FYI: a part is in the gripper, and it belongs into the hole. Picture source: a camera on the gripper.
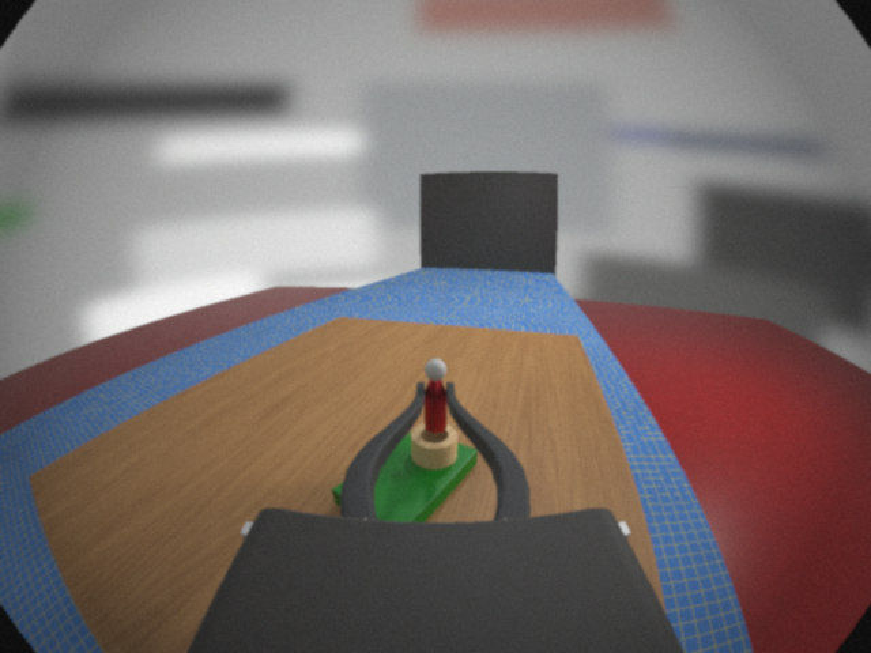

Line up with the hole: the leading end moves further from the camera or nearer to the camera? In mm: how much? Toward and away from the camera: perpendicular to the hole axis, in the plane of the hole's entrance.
Nearer, 3.8 mm

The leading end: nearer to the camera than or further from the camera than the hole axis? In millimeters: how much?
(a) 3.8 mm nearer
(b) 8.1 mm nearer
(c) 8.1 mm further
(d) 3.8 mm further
d

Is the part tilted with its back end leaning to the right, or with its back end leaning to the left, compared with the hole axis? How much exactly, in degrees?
0°

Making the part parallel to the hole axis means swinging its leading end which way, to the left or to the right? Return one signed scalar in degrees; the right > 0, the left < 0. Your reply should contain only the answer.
0
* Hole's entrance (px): (434, 434)
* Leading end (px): (435, 427)
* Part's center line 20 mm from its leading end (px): (435, 398)
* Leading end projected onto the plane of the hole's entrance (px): (435, 431)
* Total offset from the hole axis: 3.9 mm
